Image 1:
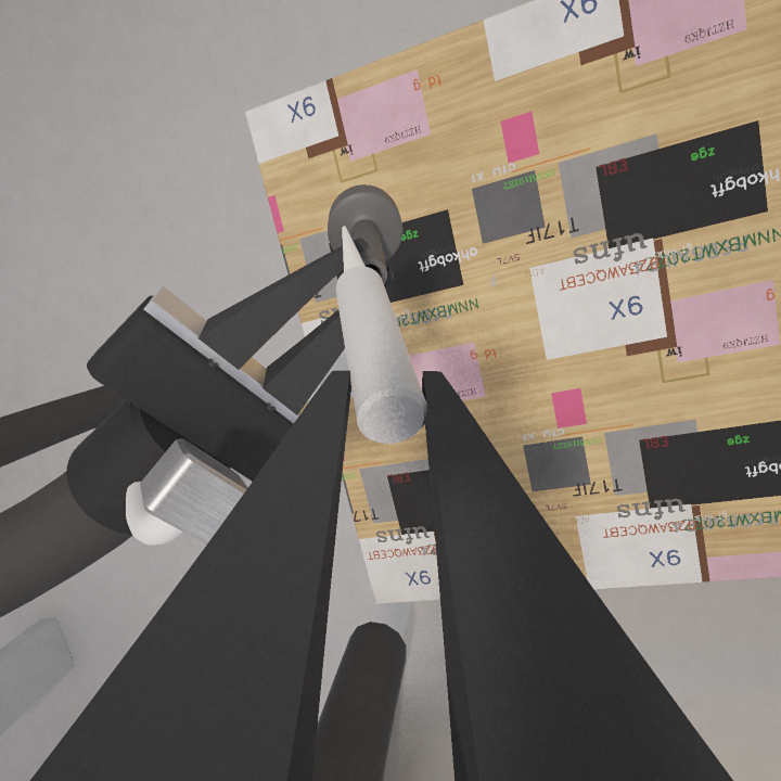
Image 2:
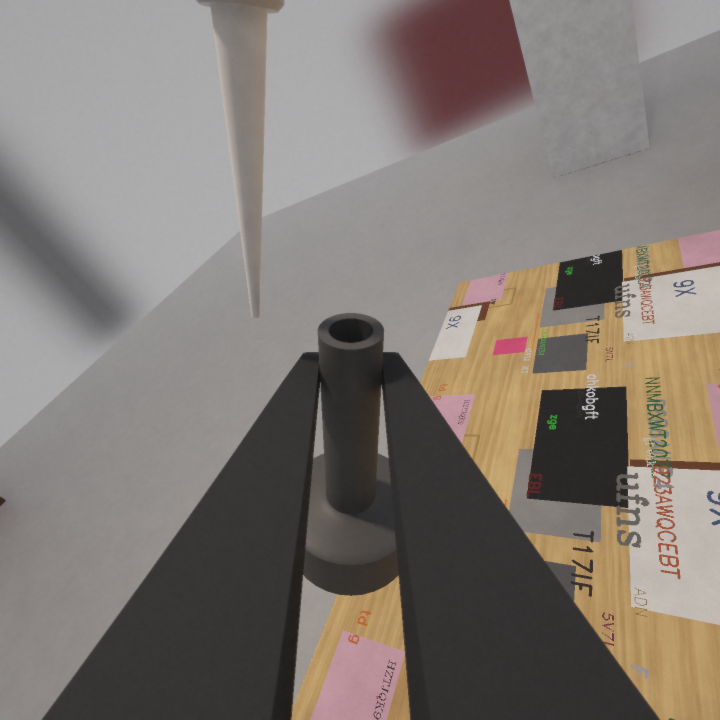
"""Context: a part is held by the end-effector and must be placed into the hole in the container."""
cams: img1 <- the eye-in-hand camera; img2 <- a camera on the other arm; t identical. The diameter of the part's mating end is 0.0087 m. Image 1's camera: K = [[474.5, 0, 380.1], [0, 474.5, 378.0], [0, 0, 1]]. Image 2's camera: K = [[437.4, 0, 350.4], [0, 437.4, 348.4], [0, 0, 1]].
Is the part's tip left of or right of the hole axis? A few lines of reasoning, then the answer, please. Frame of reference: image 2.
Tip at (255, 316), hole at (350, 330)
Gap along the axis ≈ 0.2 mm
Pushed straight in, it lands at (255, 317)
Its miss has a component of 93.9 px left
Scale that way ≈ 4.6 px/mm
Offset = 93.9 / 4.6 = 20.4 mm
Answer: Left

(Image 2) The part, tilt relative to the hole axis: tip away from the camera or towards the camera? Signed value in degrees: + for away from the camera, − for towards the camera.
-2

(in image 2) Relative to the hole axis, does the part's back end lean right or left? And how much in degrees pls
Right, 4°

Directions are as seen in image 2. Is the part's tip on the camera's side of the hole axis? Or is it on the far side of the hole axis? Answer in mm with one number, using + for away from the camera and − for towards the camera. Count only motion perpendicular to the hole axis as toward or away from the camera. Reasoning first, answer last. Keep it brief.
Image 2: tip at (255, 316), hole at (350, 330)
Image 1: tip at (344, 228), hole at (370, 275)
Let g be the gap along the axis, d the offset away from image 2's camera, and s the offset to the right in image 2
s ≈ -20.4 mm
In image 2 it looks 3.1 mm out along the axis: 0.84 g + 0.54 d + 0.07 s = 3.1
In image 1 it looks -18.8 mm out along the axis: 0.38 g - 0.63 d + 0.68 s = -18.8
Solving: g = 0.3 mm, d = 8.0 mm
Answer: 8.0

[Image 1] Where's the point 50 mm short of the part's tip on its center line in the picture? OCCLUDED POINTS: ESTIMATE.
(357, 281)

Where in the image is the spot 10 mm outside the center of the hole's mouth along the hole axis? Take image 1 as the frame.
(371, 285)

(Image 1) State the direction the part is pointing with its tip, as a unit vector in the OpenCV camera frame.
[-0.14, -0.58, 0.81]

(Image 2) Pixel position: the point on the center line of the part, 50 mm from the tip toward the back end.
(241, 44)

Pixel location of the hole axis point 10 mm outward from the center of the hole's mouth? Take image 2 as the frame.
(350, 288)

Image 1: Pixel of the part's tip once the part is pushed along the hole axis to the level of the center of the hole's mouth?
(344, 228)
